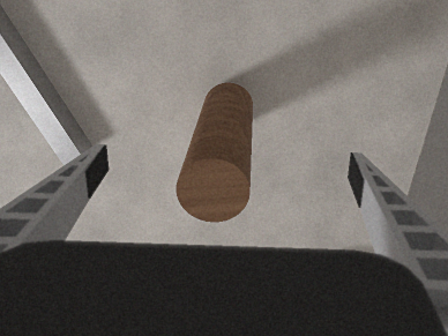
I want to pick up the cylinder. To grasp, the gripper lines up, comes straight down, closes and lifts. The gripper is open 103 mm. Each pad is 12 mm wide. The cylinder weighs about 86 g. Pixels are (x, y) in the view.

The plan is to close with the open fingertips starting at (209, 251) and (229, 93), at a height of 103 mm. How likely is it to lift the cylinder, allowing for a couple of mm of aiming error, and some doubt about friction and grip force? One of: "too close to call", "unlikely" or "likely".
likely
